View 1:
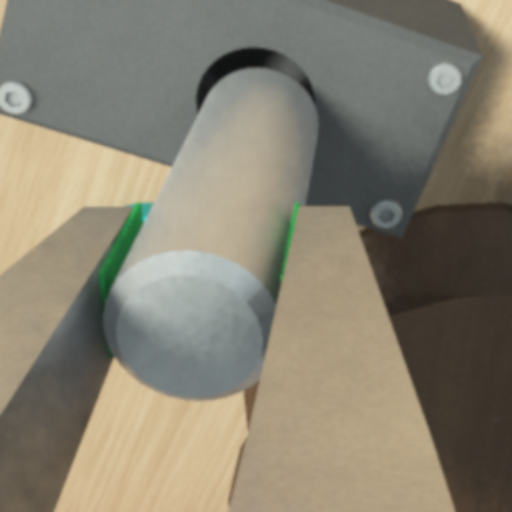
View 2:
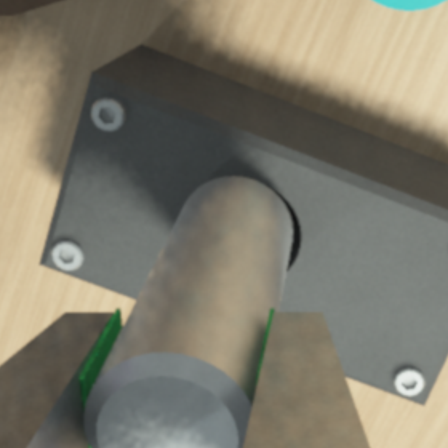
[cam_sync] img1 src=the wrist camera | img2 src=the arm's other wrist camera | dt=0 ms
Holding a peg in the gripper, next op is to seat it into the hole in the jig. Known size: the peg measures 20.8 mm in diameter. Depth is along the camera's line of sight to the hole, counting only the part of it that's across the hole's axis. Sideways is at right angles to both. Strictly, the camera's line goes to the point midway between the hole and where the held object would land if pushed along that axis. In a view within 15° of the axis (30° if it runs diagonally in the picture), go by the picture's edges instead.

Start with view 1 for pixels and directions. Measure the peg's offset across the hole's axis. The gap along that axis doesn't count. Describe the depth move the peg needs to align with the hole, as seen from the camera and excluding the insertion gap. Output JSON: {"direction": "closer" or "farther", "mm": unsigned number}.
{"direction": "closer", "mm": 2.1}
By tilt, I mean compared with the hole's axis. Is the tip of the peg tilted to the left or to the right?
The tip is tilted to the right.
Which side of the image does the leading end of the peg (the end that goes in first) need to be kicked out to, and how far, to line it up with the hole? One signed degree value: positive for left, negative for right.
3°
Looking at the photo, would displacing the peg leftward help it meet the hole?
Yes
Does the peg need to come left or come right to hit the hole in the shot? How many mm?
Left, 1.5 mm
